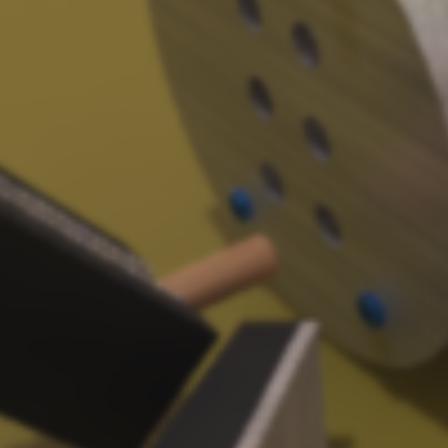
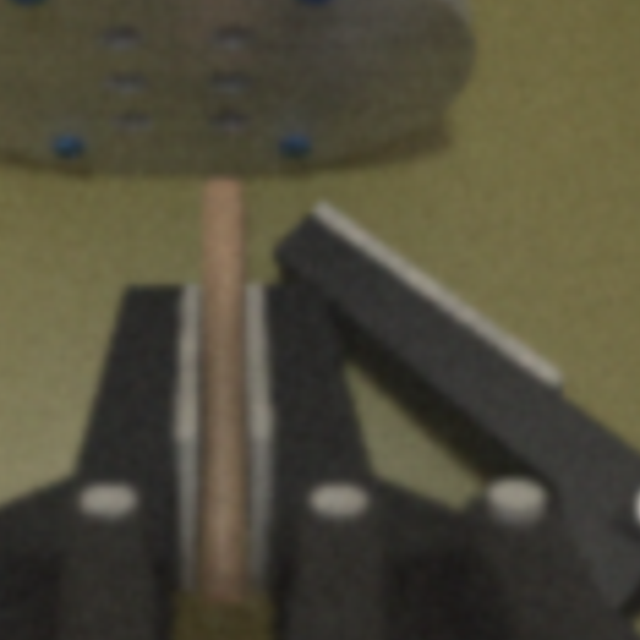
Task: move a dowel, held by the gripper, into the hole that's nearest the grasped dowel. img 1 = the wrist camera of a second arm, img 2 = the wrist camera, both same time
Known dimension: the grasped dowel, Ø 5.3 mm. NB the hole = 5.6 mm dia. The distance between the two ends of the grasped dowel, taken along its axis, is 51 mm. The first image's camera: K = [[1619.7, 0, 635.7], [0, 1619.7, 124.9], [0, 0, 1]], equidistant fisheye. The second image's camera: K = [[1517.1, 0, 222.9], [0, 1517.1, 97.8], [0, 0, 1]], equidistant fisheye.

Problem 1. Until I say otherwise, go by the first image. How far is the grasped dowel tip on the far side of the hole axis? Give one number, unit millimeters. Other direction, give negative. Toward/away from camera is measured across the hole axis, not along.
1.1
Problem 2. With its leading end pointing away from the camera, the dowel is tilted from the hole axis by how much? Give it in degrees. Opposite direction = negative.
1
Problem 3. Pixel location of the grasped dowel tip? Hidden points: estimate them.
[270, 254]
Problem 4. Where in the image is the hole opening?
[328, 225]
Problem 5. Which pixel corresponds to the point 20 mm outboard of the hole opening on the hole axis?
[184, 295]
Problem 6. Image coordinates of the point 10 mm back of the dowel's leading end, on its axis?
[198, 287]
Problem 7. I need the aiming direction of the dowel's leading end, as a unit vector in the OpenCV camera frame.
[0.73, -0.35, 0.59]
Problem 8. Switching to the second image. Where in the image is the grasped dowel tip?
[223, 182]
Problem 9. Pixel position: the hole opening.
[230, 121]
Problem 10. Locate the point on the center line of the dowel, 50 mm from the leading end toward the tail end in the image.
[222, 593]
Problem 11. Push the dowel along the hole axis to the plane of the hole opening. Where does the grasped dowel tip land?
[223, 123]
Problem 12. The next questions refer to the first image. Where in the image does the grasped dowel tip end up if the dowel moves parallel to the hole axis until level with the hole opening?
[324, 228]
